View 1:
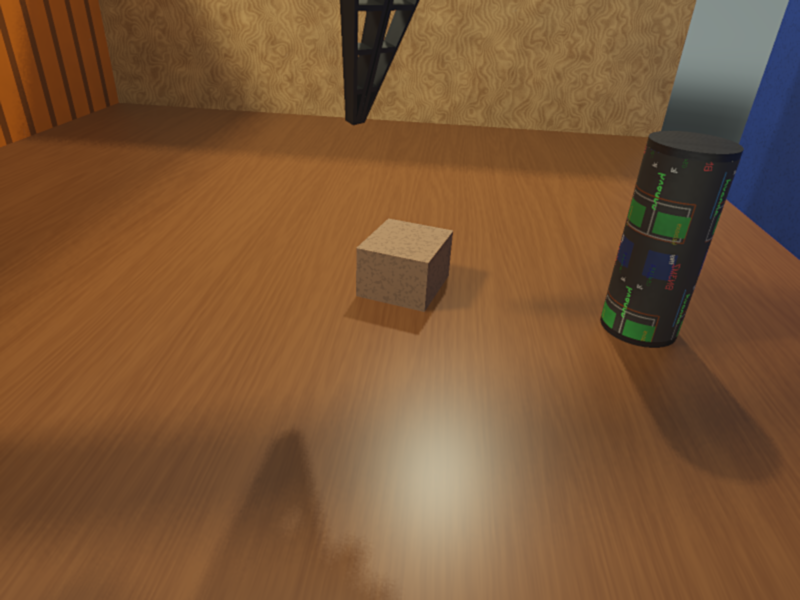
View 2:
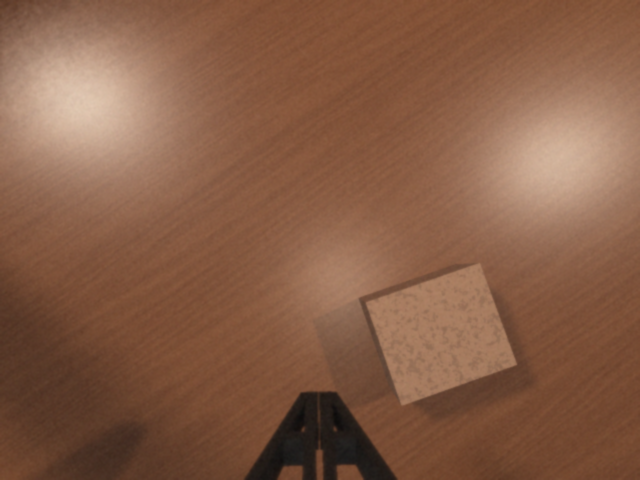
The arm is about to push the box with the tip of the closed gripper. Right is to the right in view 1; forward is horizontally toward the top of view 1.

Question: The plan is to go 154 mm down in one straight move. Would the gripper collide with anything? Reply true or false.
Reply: true
